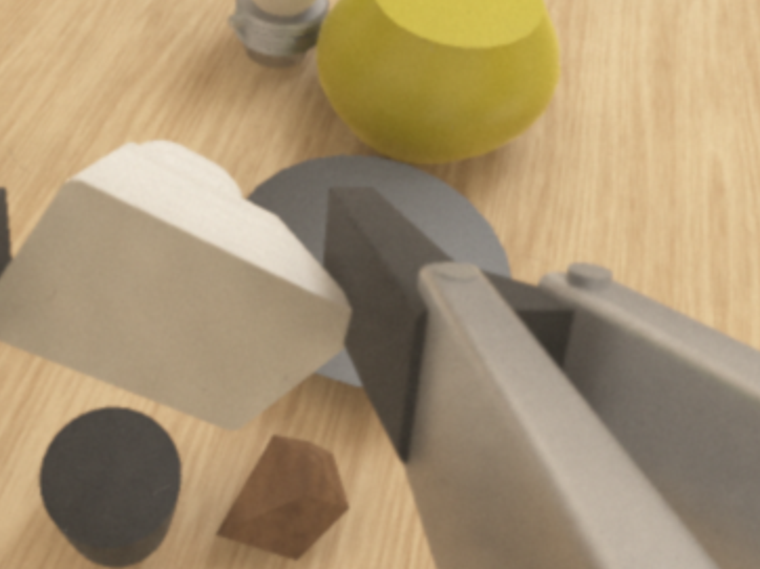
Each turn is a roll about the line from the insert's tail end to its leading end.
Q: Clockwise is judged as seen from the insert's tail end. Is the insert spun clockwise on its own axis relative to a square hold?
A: Yes

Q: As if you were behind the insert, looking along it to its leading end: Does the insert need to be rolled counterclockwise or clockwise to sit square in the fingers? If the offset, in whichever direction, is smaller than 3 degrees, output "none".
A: Counterclockwise

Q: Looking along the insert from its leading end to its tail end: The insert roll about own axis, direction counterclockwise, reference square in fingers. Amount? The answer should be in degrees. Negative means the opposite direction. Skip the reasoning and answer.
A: 31
